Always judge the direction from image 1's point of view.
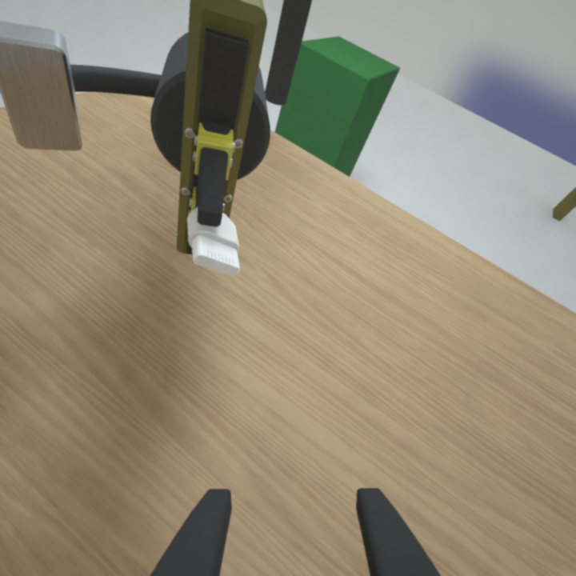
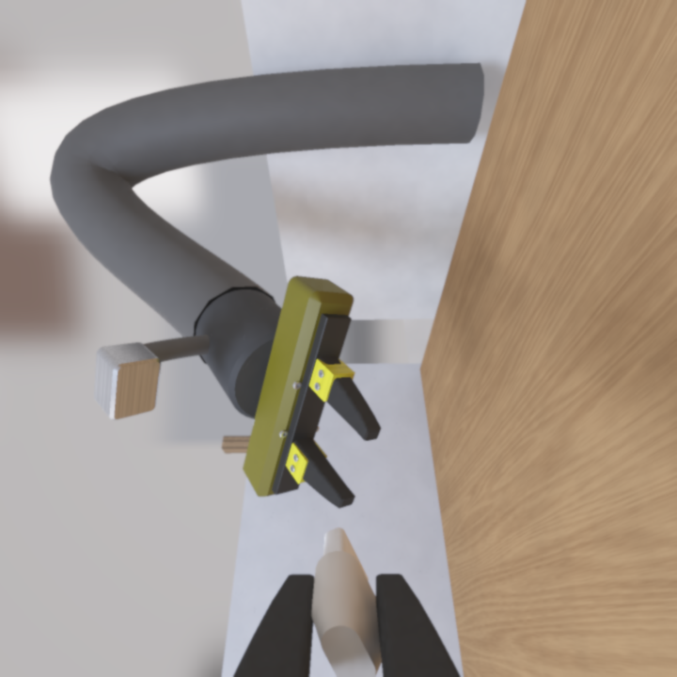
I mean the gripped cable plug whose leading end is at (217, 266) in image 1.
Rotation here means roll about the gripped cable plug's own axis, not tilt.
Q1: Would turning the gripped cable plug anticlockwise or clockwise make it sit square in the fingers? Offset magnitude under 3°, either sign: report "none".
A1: anticlockwise

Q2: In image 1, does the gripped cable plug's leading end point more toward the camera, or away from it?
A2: toward

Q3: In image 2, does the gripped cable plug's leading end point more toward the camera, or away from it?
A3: away
